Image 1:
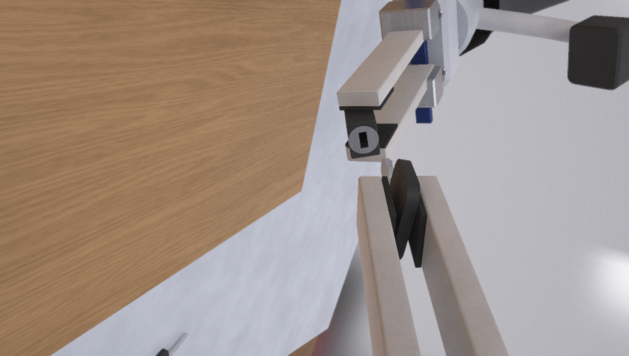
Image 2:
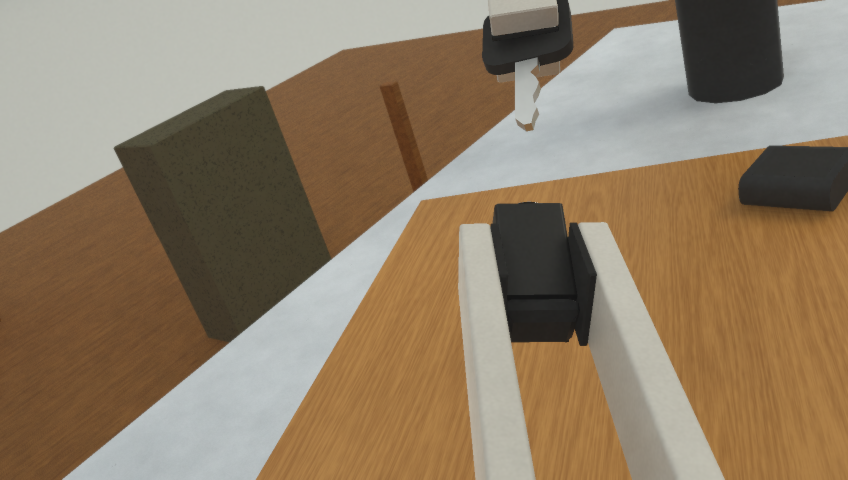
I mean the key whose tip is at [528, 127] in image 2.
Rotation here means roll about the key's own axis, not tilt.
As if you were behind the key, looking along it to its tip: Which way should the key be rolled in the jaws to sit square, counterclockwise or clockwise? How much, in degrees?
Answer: 10.3 degrees counterclockwise
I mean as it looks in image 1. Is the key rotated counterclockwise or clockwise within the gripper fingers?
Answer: Clockwise
